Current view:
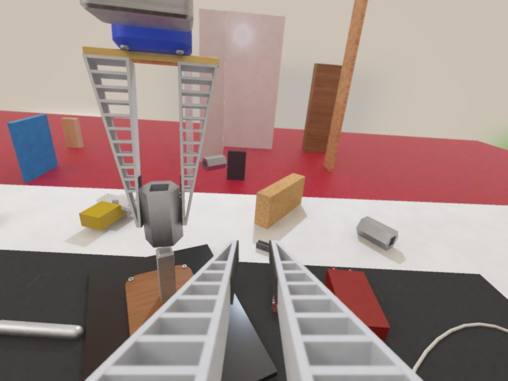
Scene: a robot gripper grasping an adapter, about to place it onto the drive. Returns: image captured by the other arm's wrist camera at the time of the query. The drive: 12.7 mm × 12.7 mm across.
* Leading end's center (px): x=164, y=237
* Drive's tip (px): x=164, y=249
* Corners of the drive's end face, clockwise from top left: x=156, y=247, x=170, y=245, x=172, y=252, x=159, y=255
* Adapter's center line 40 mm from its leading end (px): x=159, y=192
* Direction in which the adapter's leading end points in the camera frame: [-0.04, 0.91, 0.41]
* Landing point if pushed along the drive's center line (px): x=165, y=248
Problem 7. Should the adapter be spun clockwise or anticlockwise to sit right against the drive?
anticlockwise
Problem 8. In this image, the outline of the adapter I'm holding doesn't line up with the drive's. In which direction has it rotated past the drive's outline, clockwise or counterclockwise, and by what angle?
Clockwise, 14.0°.
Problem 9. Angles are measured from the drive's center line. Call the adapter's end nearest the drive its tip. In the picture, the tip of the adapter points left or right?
right
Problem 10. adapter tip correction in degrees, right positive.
-1.7
